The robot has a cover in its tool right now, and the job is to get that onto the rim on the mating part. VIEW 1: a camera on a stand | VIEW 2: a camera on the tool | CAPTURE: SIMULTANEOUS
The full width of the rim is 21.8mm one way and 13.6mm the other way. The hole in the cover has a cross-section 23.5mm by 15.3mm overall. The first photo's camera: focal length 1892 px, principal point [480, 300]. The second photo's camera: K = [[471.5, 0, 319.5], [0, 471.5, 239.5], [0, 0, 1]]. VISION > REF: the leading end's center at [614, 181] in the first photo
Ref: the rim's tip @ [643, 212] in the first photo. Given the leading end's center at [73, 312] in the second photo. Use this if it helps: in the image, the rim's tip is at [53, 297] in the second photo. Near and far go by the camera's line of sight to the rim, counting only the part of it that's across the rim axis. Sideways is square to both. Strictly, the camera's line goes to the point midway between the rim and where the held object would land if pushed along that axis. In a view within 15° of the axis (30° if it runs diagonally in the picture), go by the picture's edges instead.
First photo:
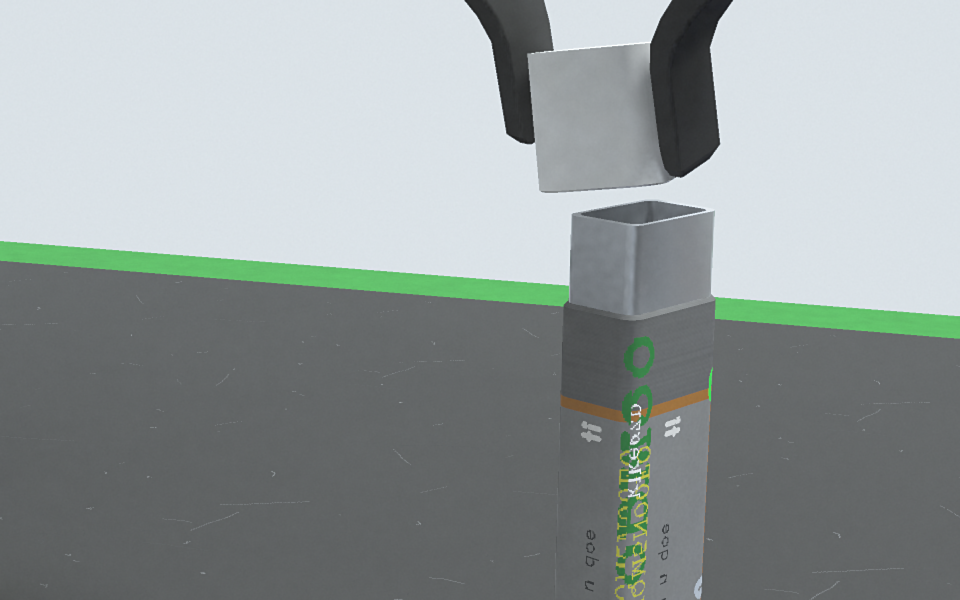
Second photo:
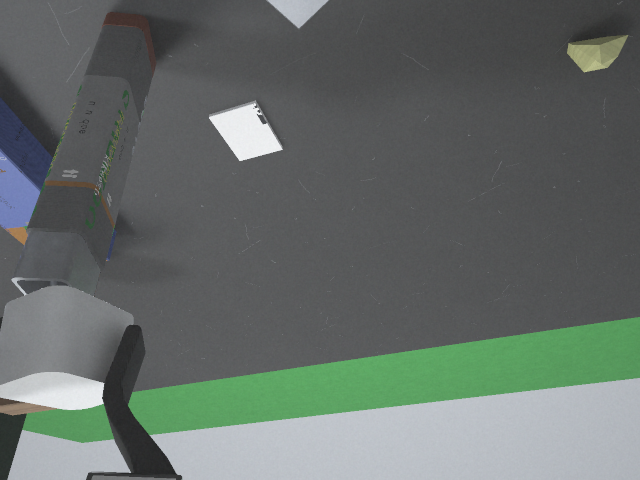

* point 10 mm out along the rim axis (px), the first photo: [646, 148]
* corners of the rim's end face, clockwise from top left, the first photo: [565, 214], [651, 198], [720, 209], [635, 226]
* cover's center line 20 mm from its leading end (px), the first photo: [604, 54]
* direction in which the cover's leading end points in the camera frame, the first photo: [0.09, 0.99, 0.13]
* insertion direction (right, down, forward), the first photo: [-0.02, 0.97, 0.23]
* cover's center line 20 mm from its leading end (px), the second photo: [65, 387]
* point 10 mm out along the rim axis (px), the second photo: [42, 332]
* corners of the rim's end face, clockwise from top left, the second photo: [8, 277], [66, 279], [91, 314], [41, 313]
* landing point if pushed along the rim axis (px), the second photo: [77, 298]
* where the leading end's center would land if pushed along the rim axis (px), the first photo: [614, 206]

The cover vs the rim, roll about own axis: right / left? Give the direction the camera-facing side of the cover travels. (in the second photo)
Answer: left

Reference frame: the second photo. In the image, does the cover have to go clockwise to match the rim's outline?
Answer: Yes.

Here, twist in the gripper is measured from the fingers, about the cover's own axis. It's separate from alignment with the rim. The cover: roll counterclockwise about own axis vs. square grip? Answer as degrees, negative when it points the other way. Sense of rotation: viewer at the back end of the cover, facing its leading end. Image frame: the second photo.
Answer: 28.2

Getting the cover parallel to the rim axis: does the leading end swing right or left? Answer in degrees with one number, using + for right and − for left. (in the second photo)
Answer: 7.5

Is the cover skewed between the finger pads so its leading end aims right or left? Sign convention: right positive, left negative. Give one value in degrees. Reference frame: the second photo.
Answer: -11.3
